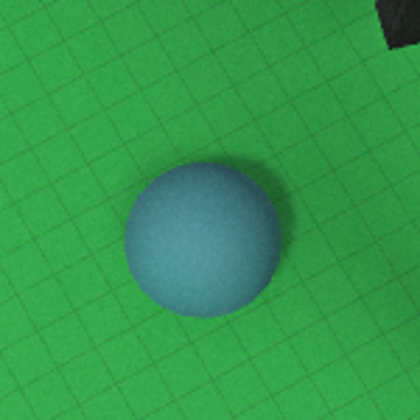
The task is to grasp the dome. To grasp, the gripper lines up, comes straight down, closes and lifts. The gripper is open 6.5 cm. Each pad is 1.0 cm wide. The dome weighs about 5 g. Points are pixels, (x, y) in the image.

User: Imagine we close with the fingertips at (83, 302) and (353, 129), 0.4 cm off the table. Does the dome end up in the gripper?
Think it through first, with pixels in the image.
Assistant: Way in: clear.
The fingers overlap it by 1.2 cm from their tips.
Width at the pads: 3.0 cm
Once gripped, the pads press on it about 15° from head-on.
Weight: about 5 g
Center of mass: (203, 233), 0.2 cm horizontally from the middle of where it's gripped
The pads can hold that.
Answer: Yes.
